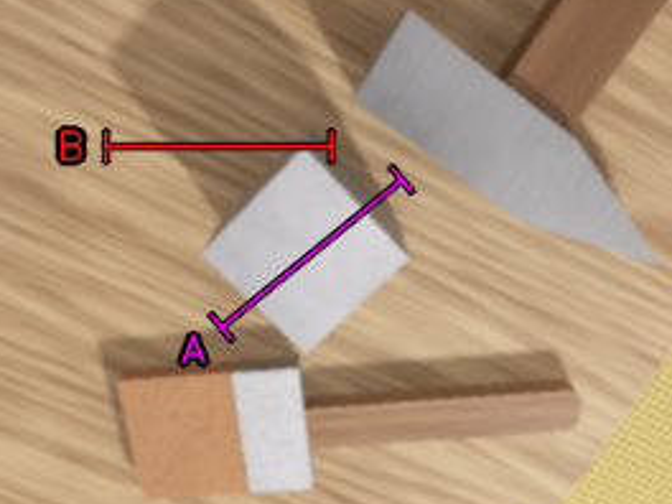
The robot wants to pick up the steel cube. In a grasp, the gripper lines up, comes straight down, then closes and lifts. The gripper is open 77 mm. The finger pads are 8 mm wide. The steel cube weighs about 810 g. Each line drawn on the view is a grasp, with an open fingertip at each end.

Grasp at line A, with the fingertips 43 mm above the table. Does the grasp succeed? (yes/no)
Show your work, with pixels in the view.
Open fingertips: [221, 327] and [401, 179]
Way in: clear.
The fingers overlap it by 4 mm from their tips.
Width at the pads: 47 mm
Once gripped, the pads press on it about 5° from head-on.
Weight: about 810 g
Center of mass: [308, 238], 1 mm horizontally from the middle of where it's gripped
The pads can hold that.
Answer: yes
